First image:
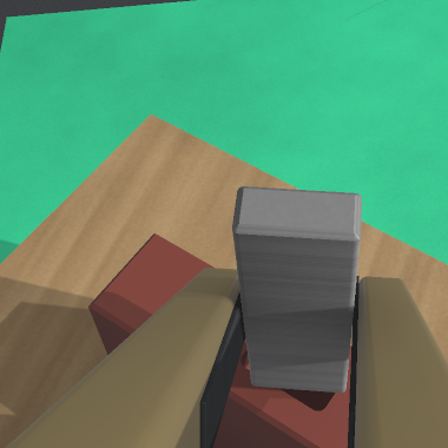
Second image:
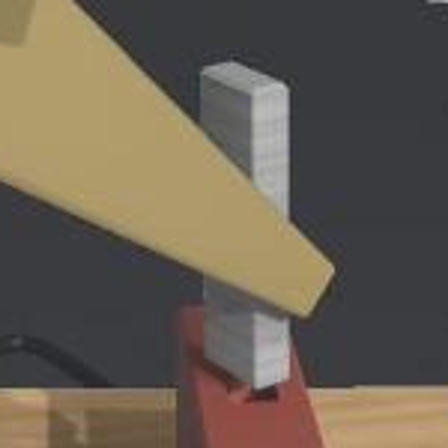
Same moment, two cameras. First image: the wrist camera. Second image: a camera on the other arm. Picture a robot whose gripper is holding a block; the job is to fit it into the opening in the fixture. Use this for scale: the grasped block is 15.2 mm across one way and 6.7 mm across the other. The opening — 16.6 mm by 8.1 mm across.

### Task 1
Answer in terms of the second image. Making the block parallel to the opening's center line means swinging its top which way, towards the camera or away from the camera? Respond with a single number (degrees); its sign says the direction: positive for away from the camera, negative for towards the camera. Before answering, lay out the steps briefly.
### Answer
Leading end at (246, 371)
30 mm back along its center line: (244, 195)
If it were straight, that would be at (251, 191)
The difference has a component of 3.7 px towards the camera
At about 1.85 px/mm, that's 3.7 / 1.85 = 2.0 mm
Its top leans asin(2.0 / 30) = 4° that way, so its leading end points away from the camera
So: 4
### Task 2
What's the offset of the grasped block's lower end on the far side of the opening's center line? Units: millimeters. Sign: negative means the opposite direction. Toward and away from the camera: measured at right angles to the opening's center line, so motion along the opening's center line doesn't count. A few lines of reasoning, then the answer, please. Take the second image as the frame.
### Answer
The second image: leading end at (246, 371), opening at (250, 382)
The first image: leading end at (299, 371), opening at (291, 368)
Let g be the gap along the axis, d the offset away from the second image's camera, and s the offset to the right in the second image
s ≈ -0.6 mm
In the second image it looks 1.8 mm out along the axis: 0.93 g + 0.37 d = 1.8
In the first image it looks 1.2 mm across the axis (right is positive): -0.72 d + 0.7 s = 1.2
Solving: g = 2.8 mm, d = -2.2 mm
So: -2.2
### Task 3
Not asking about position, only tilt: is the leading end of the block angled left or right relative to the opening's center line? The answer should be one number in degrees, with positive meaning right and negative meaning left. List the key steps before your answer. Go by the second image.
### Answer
Leading end at (246, 371)
30 mm back along its center line: (244, 195)
If it were straight, that would be at (251, 191)
The difference has a component of 7.1 px left
At about 6.46 px/mm, that's 7.1 / 6.46 = 1.1 mm
Its top leans asin(1.1 / 30) = 2° that way, so its leading end points right
So: 2
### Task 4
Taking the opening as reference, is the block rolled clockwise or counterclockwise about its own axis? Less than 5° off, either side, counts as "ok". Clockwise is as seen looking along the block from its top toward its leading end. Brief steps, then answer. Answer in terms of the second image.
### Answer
Across its leading end, its midline runs from (233, 375) to (259, 367)
Matched to the opening, that would run from (230, 372) to (262, 370)
So it's rolled about 29° counterclockwise
So: Counterclockwise
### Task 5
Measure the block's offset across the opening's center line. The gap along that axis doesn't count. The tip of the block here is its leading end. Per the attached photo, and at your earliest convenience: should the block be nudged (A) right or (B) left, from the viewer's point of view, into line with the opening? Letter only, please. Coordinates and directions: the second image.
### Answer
A
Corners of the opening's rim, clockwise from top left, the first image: (264, 325), (347, 374), (321, 414), (236, 362)
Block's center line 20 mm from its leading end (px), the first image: (299, 317)
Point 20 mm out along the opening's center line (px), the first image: (286, 306)
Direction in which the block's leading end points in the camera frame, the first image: [0.02, 0.62, 0.79]
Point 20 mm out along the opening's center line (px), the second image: (253, 264)
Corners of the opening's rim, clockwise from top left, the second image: (221, 364), (269, 363), (280, 402), (229, 402)
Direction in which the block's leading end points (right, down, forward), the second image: [0.03, 0.94, 0.35]
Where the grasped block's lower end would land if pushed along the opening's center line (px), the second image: (246, 388)
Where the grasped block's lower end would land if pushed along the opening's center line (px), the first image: (300, 379)
